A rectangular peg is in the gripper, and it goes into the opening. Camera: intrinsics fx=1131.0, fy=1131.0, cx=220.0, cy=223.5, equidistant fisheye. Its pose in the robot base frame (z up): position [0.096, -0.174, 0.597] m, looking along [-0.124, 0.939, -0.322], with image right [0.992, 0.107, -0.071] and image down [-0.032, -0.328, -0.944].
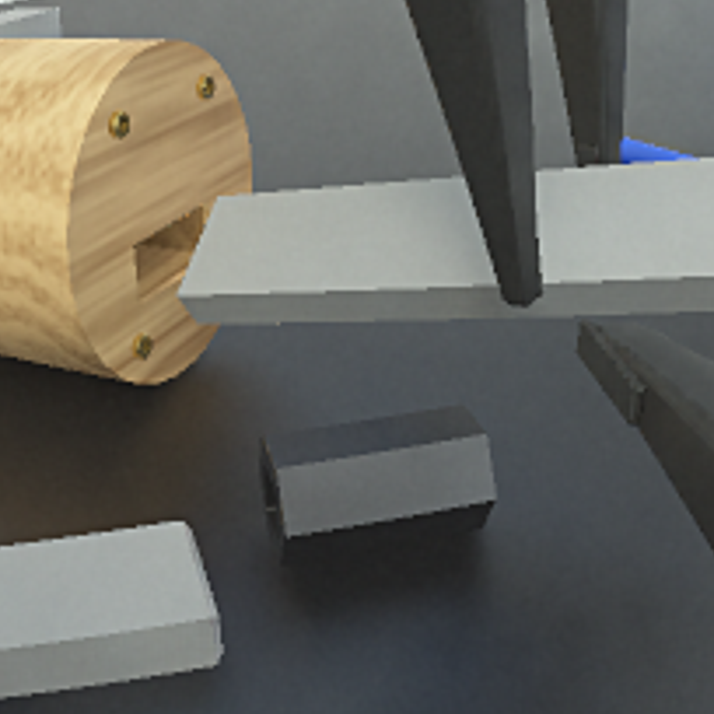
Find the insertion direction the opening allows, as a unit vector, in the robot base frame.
[-0.92, 0.39, 0.00]

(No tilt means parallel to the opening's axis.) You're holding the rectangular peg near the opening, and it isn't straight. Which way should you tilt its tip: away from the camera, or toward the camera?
toward

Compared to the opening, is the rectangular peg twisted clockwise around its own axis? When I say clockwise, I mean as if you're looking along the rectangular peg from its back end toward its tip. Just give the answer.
No

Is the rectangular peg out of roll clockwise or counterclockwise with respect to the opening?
Counterclockwise

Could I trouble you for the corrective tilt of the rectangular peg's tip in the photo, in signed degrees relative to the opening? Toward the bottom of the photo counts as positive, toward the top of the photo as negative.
-9°

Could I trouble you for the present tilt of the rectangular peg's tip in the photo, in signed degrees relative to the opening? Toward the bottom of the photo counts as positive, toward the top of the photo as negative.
+9°

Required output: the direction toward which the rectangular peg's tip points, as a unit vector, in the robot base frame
[-0.91, 0.38, -0.16]

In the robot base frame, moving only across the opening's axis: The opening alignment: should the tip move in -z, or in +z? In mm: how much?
-z, 1.2 mm

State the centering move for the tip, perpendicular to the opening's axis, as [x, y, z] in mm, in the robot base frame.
[2.0, 4.7, -1.2]

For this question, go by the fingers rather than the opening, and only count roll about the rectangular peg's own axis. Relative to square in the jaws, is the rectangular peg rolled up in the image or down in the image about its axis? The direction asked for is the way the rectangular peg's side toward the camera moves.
Down

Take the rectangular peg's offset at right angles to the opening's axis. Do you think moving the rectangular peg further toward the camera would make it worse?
Yes

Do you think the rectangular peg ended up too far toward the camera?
Yes

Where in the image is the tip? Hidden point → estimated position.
(202, 259)

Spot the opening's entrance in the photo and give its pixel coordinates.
(175, 251)

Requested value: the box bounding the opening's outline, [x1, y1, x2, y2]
[136, 204, 210, 301]

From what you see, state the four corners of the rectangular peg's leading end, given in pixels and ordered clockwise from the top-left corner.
(213, 205), (227, 226), (191, 315), (176, 294)

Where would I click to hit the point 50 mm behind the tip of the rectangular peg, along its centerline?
(428, 247)

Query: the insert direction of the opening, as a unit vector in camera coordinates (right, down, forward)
[-0.87, -0.10, 0.48]

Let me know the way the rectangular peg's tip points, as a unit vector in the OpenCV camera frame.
[-0.85, 0.06, 0.53]

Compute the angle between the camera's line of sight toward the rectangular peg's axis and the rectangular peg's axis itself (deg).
57 degrees

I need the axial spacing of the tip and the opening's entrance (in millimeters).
9.9 mm

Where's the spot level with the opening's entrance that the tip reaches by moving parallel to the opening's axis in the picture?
(162, 253)

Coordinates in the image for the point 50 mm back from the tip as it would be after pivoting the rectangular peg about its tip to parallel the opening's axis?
(432, 289)
